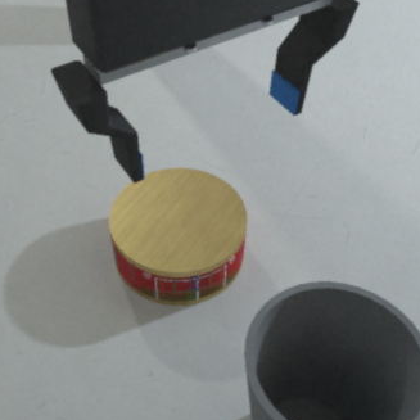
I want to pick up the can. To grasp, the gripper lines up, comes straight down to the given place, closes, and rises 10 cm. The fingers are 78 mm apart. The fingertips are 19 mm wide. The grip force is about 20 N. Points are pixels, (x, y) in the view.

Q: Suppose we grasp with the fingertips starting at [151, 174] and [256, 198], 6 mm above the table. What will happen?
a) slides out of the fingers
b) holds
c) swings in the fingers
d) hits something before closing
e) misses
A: e
